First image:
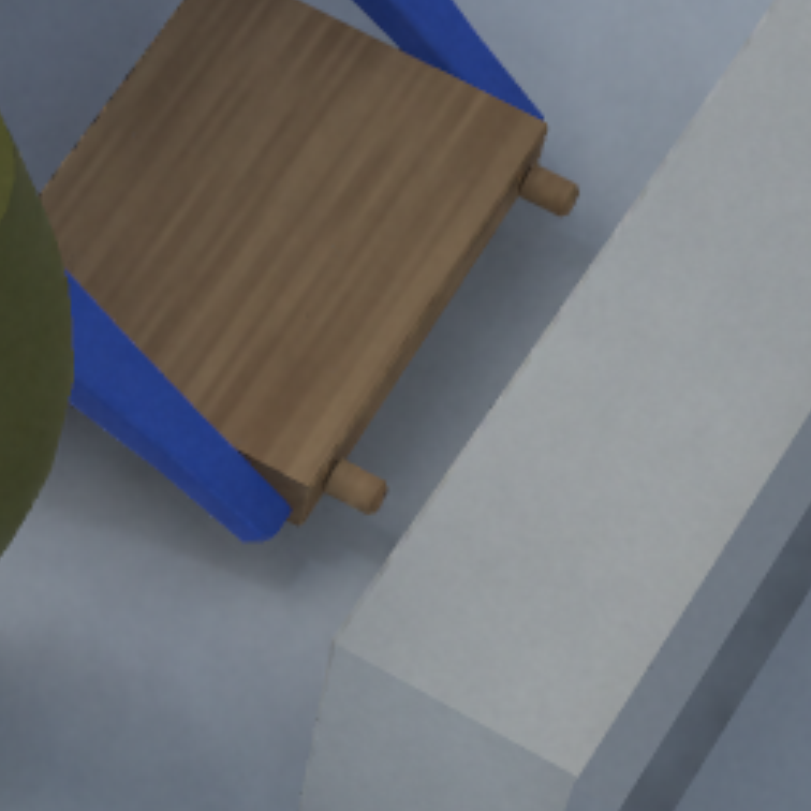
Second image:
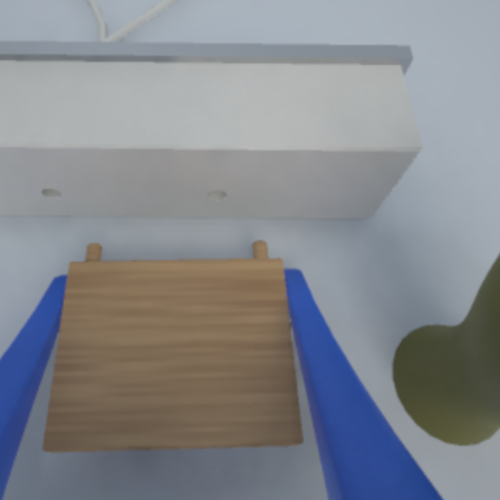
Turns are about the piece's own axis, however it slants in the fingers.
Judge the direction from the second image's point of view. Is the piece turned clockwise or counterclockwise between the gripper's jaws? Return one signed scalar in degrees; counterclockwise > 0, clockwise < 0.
-2.0
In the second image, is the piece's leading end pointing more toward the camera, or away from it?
away
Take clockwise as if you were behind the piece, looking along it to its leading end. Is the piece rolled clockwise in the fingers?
yes
